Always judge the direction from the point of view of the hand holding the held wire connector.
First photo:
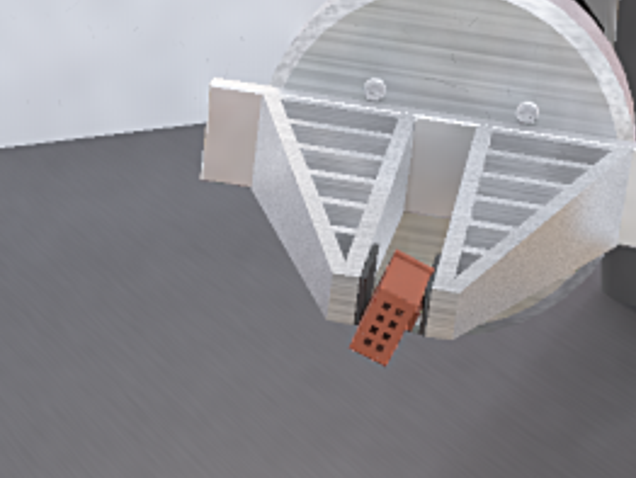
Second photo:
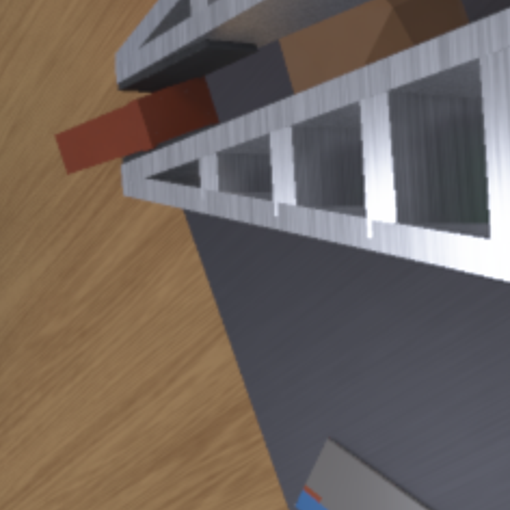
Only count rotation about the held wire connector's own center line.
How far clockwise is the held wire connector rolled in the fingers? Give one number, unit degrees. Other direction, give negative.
-19
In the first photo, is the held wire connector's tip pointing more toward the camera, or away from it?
Toward
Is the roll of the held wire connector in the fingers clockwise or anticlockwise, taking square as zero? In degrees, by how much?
19 deg anticlockwise
